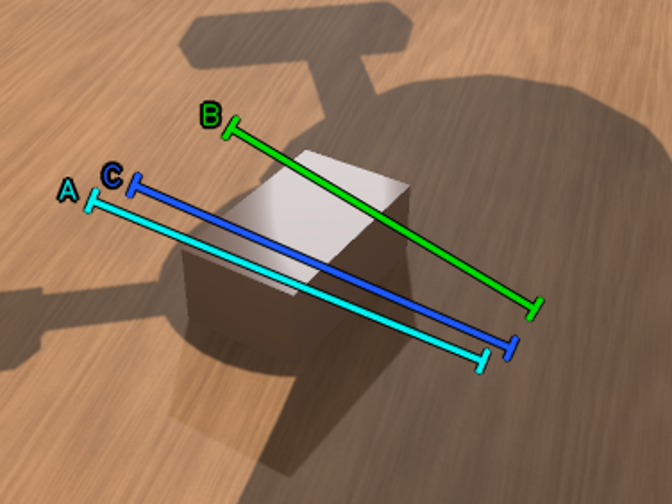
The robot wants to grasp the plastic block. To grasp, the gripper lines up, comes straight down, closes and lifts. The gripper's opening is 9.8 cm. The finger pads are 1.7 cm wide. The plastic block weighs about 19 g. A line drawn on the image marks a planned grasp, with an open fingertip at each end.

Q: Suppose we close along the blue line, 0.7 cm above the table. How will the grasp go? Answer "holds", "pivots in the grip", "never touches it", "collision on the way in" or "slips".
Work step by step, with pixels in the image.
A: Open fingertips: (133, 185) and (511, 348)
Way in: clear.
The fingers overlap it by 1.1 cm from their tips.
Width at the pads: 2.6 cm
Once gripped, the pads press on it head-on.
Weight: about 19 g
Center of mass: (301, 251), 0.0 cm horizontally from the middle of where it's gripped
The pads can hold that.
Answer: holds
